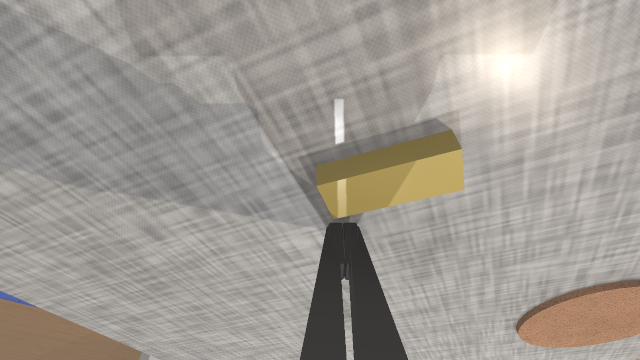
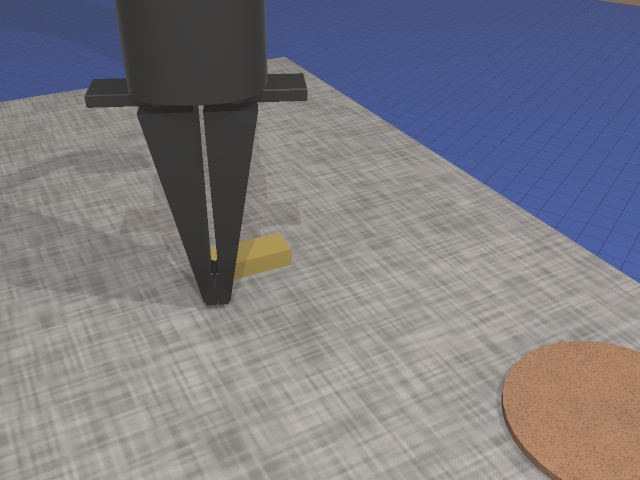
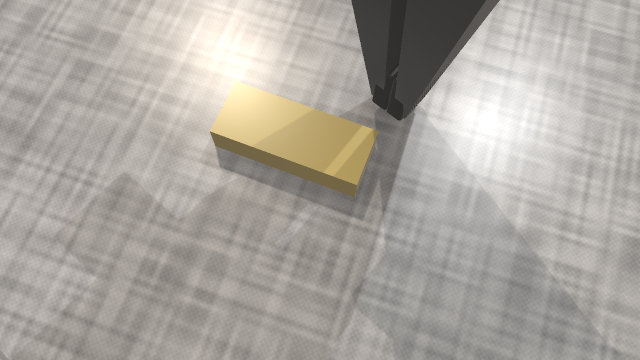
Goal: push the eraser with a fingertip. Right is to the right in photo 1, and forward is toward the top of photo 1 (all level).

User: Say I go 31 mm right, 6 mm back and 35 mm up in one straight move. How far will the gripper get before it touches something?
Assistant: All the way
